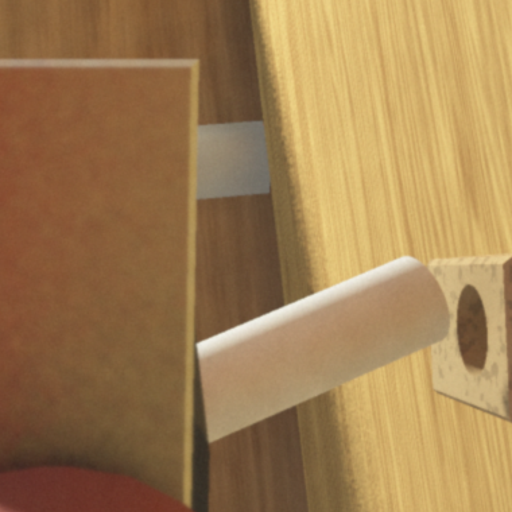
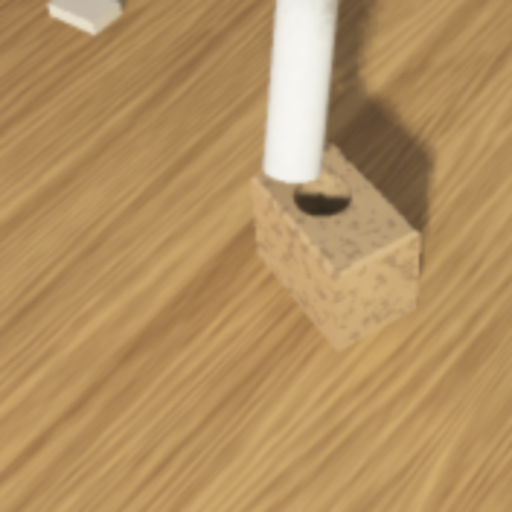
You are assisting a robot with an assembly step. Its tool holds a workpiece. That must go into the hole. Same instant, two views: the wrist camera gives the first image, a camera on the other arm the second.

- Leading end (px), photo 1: (420, 299)
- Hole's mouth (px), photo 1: (471, 330)
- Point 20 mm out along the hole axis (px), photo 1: (365, 338)
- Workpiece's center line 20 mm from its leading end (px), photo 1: (327, 339)
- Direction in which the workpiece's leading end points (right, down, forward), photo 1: [0.91, -0.38, 0.14]
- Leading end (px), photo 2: (292, 169)
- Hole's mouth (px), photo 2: (322, 195)
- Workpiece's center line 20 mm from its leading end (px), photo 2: (297, 106)
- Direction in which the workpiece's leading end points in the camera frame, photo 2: [-0.07, 0.92, 0.39]
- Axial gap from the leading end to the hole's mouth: 11 mm
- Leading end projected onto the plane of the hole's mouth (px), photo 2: (293, 194)
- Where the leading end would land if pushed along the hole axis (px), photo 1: (479, 295)
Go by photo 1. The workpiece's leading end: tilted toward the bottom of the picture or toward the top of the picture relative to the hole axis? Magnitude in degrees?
Up, 18°
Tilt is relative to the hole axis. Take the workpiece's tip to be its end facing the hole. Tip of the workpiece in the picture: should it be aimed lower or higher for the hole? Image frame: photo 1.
lower
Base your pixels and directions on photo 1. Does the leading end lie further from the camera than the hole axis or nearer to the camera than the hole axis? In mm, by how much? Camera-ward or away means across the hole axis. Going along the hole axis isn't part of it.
Nearer, 6 mm
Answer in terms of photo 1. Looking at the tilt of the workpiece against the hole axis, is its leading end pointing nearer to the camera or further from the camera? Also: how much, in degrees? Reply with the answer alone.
Further, 13°
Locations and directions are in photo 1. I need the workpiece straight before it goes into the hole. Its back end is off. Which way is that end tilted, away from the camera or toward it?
Toward the camera.
